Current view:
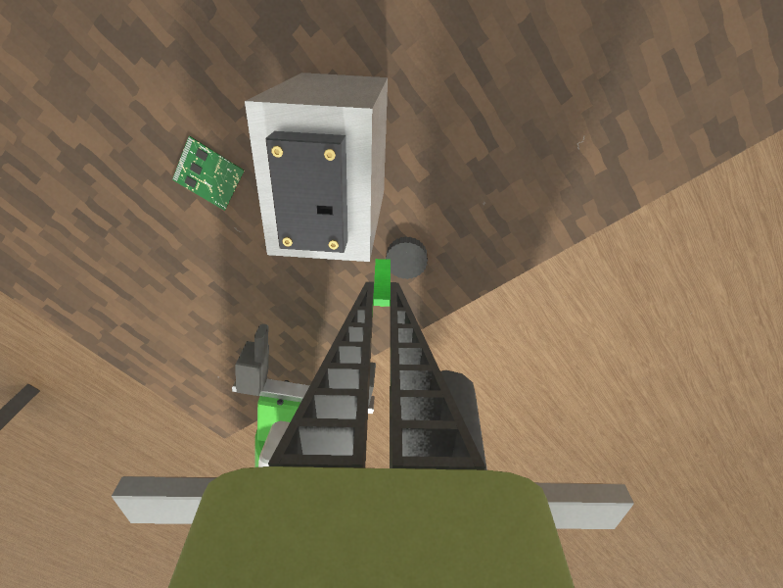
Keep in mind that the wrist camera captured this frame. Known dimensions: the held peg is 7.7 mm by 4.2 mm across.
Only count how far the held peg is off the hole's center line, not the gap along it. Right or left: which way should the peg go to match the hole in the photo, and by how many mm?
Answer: Left, 37 mm
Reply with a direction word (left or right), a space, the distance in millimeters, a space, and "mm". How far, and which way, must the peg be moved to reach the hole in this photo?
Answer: left 37 mm
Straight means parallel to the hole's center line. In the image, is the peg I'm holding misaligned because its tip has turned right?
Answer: No
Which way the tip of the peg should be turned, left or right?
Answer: It should be turned to the right.
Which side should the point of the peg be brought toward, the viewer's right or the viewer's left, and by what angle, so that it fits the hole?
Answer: The viewer's right, 4°
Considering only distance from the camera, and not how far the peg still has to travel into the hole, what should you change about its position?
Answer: Move it closer to the camera
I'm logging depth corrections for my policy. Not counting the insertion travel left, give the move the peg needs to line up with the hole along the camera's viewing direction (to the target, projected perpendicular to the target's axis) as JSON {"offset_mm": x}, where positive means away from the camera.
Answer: {"offset_mm": -12}
